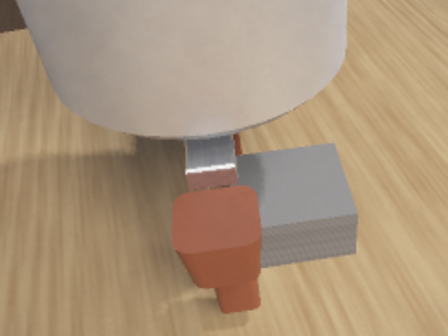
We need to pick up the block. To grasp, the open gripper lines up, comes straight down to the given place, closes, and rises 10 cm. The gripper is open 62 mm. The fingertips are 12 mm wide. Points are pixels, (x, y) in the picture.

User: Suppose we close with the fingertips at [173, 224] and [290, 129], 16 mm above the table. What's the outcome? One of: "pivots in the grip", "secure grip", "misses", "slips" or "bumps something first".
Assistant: slips
